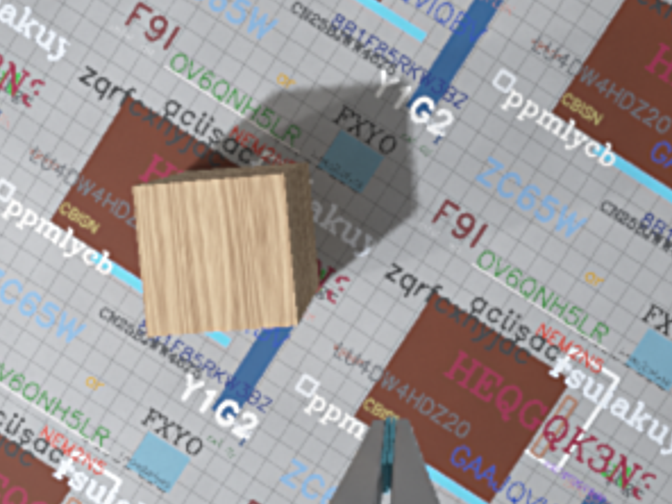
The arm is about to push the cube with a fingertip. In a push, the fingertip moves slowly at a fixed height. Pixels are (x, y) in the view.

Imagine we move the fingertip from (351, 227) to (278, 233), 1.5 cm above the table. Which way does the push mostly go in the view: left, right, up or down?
left

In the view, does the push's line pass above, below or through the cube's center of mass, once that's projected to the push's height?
Through it

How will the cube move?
It slides along with almost no turn.
